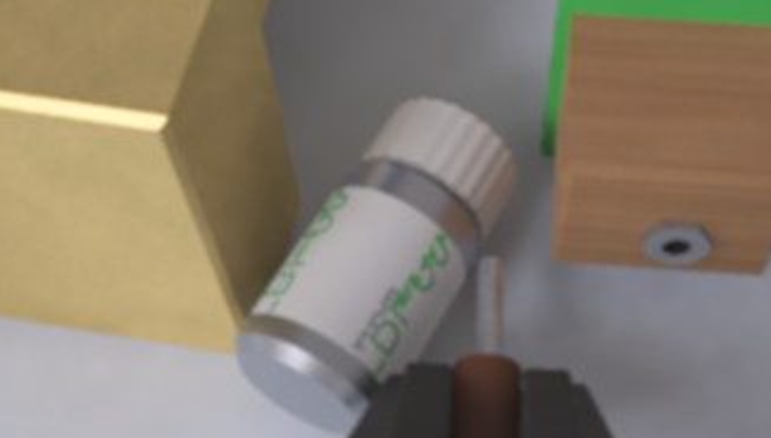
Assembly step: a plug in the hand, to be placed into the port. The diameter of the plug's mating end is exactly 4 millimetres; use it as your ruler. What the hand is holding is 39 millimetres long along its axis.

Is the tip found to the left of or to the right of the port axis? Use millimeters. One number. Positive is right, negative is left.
-27

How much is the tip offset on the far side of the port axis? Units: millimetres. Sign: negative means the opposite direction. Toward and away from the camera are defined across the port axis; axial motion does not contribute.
+2

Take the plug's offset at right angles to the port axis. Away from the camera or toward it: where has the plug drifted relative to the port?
Away from it
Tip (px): (491, 260)
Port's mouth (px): (676, 247)
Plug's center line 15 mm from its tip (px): (488, 349)
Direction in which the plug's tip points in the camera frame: [0.05, -0.91, 0.42]
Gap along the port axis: 2 mm
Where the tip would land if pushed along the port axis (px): (492, 250)
